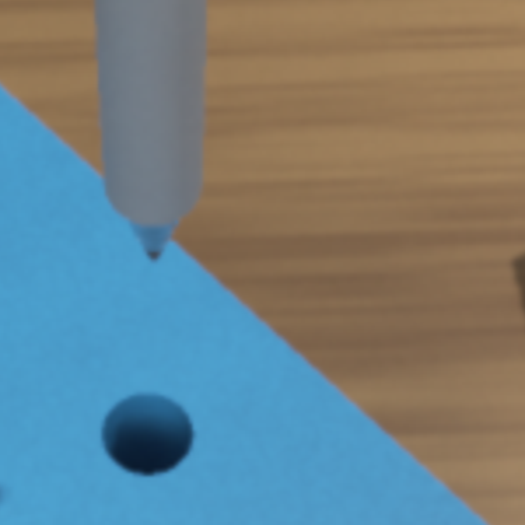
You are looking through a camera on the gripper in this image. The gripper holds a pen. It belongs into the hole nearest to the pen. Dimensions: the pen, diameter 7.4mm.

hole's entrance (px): [147, 433]
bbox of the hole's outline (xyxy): [101, 393, 193, 475]
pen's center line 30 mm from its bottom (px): [151, 67]
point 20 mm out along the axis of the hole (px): [152, 313]
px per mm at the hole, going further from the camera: 10.1
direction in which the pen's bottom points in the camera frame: [0.01, 0.55, 0.84]
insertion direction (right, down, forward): [-0.02, 0.65, 0.76]
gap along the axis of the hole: 2.83 cm
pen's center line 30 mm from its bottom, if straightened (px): [163, 20]
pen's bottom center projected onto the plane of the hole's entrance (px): [146, 433]
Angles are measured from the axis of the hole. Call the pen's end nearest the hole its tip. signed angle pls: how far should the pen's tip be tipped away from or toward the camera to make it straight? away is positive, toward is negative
-8°
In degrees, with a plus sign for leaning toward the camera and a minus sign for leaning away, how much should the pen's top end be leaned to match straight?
-8°
